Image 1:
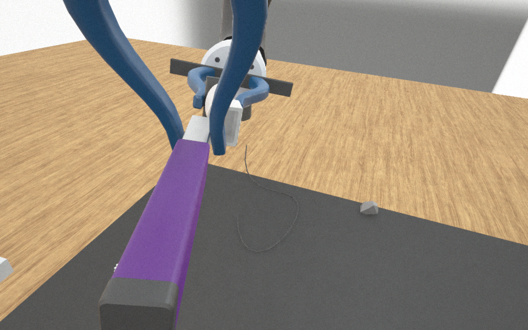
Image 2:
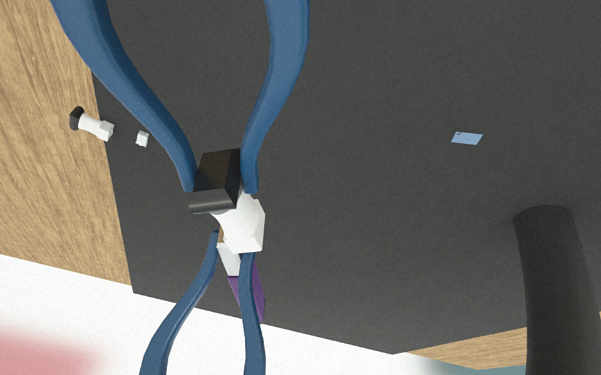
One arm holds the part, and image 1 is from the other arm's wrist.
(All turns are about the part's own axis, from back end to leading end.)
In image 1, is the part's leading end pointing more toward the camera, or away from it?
Toward
